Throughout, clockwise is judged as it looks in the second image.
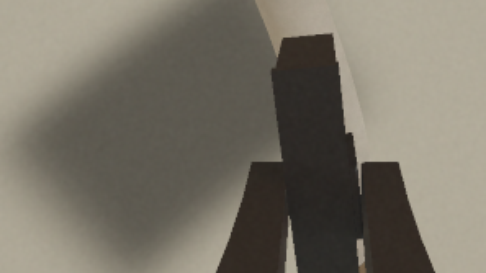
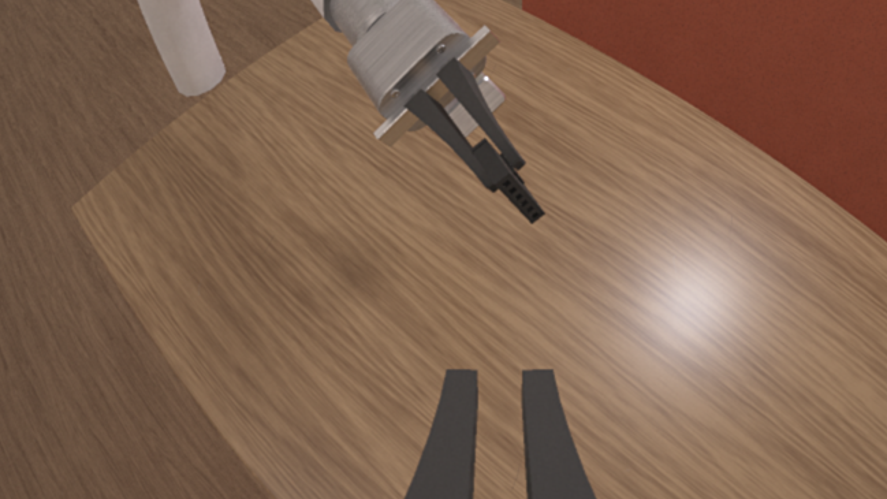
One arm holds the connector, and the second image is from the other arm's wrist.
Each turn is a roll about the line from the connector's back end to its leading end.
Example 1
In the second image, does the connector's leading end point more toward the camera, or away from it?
toward
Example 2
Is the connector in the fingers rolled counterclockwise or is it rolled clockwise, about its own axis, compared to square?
clockwise
